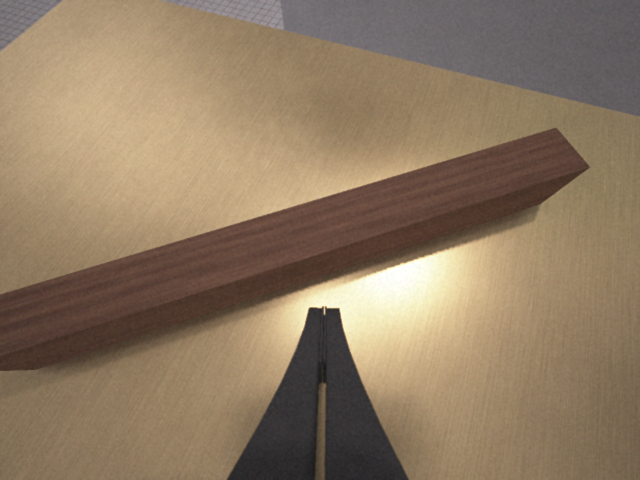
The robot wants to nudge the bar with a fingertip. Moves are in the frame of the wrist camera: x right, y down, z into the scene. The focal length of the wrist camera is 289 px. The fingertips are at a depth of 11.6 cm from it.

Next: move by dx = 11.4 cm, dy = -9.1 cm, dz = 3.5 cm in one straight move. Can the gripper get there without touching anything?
No

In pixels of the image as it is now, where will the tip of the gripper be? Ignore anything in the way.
(542, 123)

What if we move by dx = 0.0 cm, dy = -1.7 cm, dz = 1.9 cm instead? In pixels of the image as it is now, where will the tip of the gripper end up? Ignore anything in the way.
(323, 267)

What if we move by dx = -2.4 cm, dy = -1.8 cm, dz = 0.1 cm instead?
(265, 269)
